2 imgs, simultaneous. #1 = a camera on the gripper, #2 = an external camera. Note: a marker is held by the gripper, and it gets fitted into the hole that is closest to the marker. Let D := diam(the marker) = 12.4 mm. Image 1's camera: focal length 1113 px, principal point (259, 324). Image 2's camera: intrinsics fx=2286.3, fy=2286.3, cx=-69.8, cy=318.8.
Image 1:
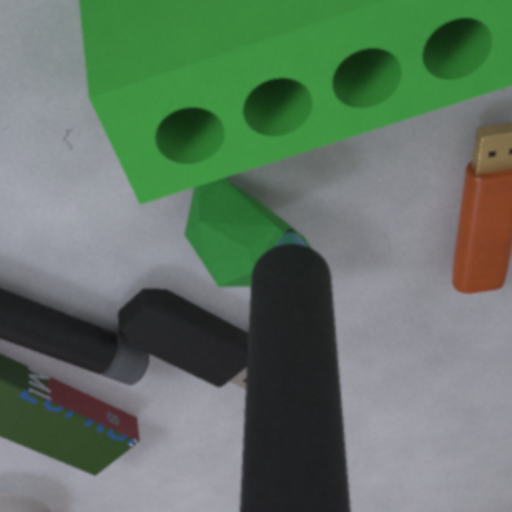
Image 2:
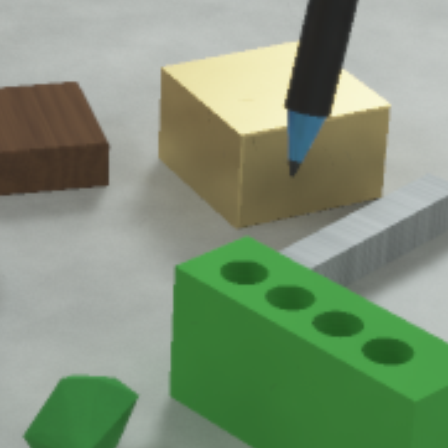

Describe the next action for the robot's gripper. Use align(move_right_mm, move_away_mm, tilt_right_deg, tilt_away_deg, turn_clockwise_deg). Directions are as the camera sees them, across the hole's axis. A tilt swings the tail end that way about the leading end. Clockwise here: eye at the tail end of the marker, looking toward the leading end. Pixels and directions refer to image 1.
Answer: align(3.8, 1.1, 6, 19, 0)
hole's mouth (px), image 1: (277, 107)
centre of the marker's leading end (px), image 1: (290, 231)
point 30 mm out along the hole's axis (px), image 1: (308, 211)
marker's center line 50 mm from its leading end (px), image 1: (293, 398)
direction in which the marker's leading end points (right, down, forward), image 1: [0.02, -0.50, 0.86]
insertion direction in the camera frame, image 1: [-0.16, -0.72, 0.67]
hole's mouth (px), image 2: (290, 297)
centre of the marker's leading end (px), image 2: (291, 176)
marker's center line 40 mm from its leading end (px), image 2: (327, 26)
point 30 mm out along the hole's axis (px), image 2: (297, 198)
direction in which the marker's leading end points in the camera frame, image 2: [-0.19, 0.95, 0.25]
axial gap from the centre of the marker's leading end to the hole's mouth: 35 mm
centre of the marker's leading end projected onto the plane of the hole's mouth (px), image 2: (283, 290)
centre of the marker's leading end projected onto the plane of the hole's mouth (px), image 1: (257, 108)
